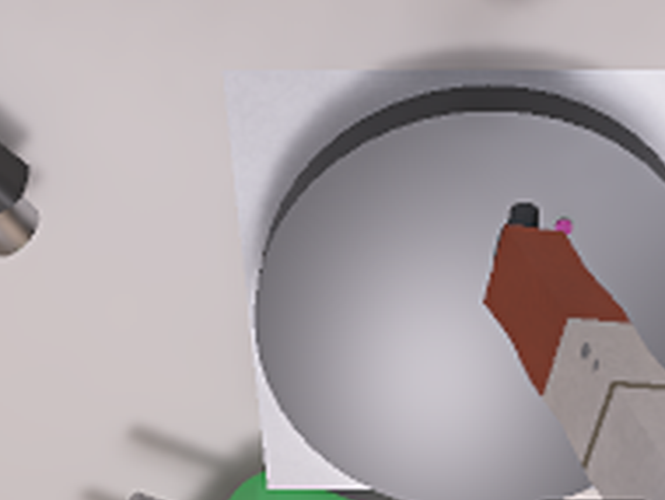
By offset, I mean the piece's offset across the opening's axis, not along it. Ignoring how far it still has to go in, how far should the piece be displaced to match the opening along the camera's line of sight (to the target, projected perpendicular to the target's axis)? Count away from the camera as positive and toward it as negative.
+8.0 mm

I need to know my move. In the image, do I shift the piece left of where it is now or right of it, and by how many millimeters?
Right of it, 1.8 mm

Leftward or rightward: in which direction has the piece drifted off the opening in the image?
Leftward

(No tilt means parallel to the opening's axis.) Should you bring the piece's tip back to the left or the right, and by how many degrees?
The right, 15°

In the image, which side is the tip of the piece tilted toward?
Left

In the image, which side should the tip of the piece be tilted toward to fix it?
Right

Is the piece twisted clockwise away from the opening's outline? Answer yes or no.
Yes

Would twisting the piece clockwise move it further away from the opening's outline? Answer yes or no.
Yes
